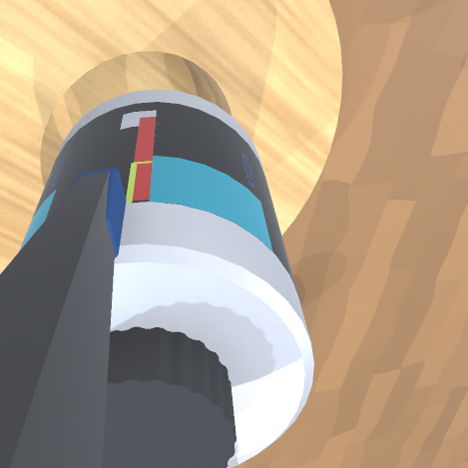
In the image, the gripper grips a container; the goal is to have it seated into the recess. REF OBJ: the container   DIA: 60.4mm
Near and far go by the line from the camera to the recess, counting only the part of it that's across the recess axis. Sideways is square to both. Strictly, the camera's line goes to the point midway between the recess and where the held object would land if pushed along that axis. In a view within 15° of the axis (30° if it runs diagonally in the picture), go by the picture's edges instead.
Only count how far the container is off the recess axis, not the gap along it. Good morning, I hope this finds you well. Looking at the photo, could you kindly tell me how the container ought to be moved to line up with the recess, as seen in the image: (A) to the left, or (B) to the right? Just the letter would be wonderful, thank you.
B
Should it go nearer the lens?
Yes
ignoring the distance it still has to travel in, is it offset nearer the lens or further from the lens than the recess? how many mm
further from the lens, 1 mm
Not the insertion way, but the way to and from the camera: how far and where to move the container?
1 mm closer to the camera
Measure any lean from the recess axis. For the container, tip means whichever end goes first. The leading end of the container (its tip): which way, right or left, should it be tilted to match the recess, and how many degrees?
Left, 18°
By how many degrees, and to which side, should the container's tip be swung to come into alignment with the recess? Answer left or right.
18 degrees, left
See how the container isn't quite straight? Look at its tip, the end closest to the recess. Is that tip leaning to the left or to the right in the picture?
Right
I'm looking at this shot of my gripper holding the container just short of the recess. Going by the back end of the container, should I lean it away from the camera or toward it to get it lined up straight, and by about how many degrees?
Away from the camera, 12°
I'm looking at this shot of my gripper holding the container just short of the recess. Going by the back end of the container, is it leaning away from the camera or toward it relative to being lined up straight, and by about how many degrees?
Toward the camera, 12°
